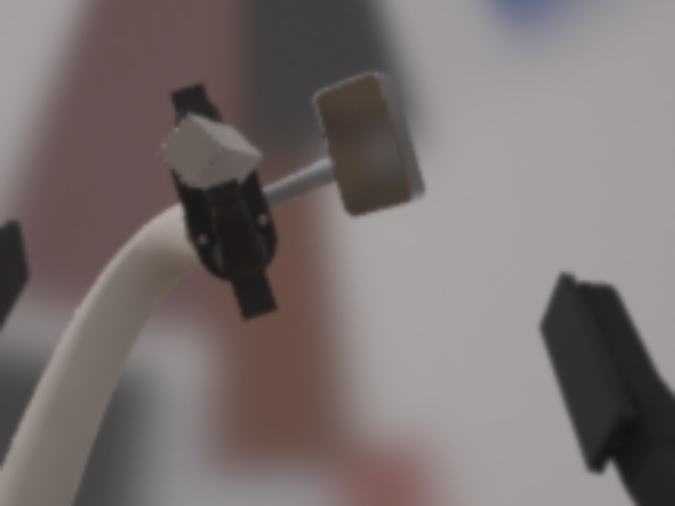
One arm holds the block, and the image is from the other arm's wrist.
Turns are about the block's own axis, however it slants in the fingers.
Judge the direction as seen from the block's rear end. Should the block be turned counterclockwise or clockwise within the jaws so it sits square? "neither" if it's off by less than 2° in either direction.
Counterclockwise

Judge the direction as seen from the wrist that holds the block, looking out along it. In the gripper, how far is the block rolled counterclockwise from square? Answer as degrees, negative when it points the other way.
-28

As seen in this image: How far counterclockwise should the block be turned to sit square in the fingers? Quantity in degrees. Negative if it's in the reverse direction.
-28

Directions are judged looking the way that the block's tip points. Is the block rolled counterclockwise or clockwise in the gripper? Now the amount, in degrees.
28° clockwise
